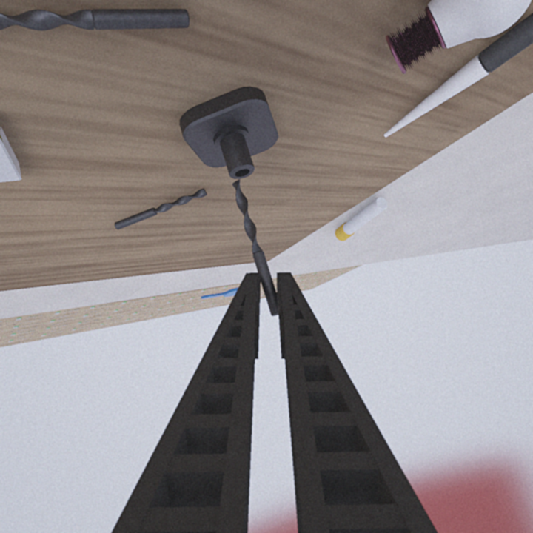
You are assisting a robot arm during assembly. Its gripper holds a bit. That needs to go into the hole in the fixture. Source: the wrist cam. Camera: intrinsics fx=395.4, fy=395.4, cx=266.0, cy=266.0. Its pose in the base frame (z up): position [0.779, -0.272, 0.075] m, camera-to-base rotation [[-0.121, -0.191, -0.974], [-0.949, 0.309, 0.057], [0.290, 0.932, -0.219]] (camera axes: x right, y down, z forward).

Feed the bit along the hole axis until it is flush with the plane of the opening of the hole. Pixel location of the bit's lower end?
(234, 175)
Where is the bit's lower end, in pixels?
(236, 182)
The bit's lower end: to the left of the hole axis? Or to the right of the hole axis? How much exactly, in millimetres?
left, 3.3 mm
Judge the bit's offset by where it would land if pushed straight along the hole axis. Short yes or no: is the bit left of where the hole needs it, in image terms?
Yes
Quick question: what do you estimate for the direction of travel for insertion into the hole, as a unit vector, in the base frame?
[0.00, 0.00, -1.00]
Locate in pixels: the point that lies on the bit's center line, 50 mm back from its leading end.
(275, 308)
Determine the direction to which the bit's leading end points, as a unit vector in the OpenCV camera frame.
[-0.29, -0.93, 0.22]
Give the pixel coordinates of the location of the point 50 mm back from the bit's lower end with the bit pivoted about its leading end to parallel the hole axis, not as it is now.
(275, 308)
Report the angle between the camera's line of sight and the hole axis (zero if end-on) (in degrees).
63.6°
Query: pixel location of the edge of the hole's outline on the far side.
(243, 176)
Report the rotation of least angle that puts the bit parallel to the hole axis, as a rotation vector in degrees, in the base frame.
[0, 0, 0]
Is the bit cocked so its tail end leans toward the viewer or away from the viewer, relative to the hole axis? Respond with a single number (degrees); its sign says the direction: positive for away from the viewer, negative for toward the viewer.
-0.2
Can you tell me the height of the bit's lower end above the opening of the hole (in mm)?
2.8 mm
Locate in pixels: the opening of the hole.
(242, 172)
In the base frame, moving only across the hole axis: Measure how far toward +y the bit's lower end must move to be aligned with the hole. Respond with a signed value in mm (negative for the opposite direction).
-3.3
